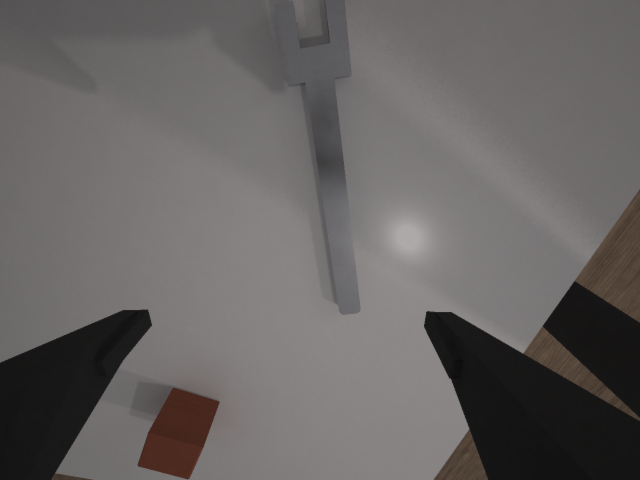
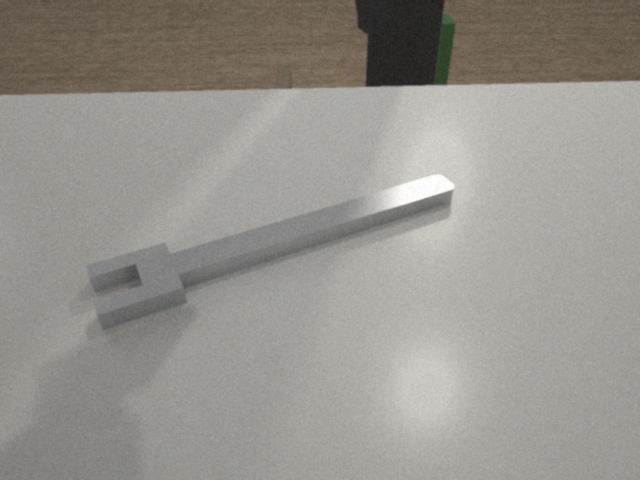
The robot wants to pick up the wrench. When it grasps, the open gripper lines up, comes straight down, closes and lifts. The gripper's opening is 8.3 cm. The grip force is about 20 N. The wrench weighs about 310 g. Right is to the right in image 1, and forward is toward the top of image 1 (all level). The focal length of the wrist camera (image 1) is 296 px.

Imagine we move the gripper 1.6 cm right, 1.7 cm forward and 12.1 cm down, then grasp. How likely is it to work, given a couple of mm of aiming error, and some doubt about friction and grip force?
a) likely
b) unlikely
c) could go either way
c
